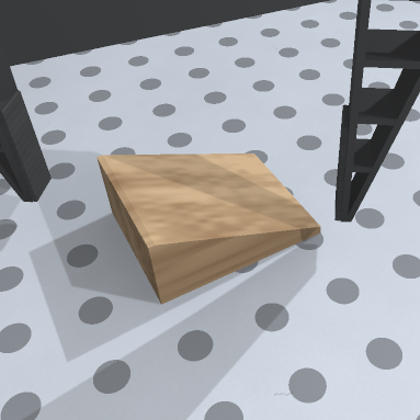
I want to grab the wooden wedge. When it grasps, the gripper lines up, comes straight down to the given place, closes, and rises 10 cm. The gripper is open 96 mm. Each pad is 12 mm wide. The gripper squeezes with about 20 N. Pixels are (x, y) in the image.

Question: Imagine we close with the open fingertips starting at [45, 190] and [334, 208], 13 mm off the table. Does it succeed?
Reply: No.
